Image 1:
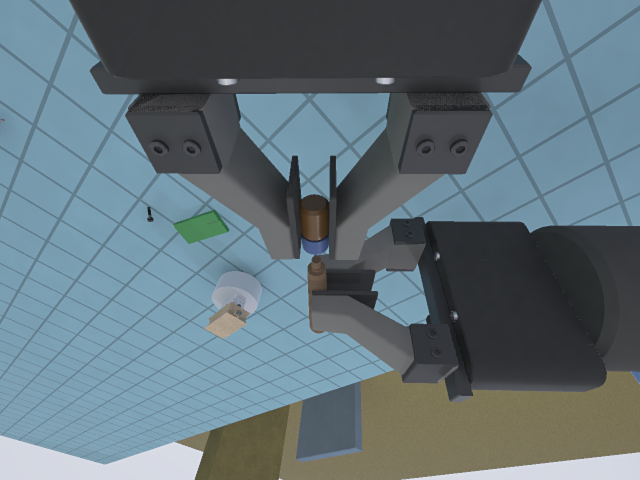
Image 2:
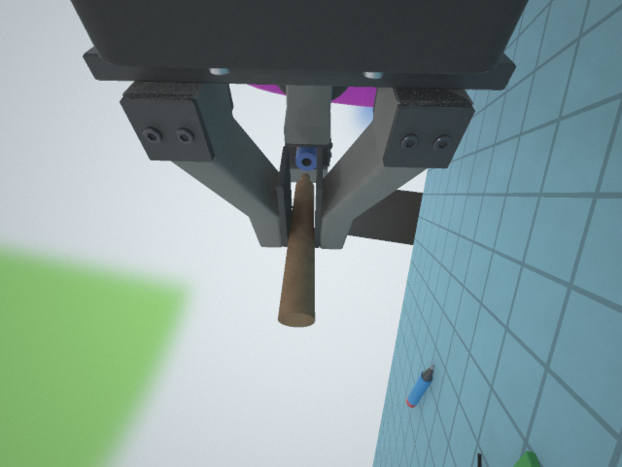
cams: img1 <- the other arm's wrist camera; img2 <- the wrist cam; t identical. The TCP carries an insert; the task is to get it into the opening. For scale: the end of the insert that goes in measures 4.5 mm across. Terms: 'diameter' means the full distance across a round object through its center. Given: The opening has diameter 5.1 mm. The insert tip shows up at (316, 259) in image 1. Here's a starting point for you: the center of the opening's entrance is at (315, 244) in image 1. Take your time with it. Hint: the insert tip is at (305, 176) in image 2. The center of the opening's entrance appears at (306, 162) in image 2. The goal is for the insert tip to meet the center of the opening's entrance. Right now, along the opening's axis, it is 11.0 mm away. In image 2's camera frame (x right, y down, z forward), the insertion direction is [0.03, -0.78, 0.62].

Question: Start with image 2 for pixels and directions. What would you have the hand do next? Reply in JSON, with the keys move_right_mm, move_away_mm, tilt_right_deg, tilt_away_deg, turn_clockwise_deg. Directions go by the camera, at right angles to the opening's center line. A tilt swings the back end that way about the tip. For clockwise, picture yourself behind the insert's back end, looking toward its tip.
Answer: {"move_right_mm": 0.2, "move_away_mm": 0.0, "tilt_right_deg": 0, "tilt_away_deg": 0, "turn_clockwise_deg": 0}
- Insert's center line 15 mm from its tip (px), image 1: (316, 277)
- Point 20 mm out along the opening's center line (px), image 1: (316, 270)
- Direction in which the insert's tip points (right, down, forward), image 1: [-0.01, -0.63, -0.77]
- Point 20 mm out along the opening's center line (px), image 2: (305, 189)
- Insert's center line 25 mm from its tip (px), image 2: (303, 215)
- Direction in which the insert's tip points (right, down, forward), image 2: [0.03, -0.78, 0.62]
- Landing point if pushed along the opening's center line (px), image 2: (306, 162)
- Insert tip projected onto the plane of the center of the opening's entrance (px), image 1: (315, 244)
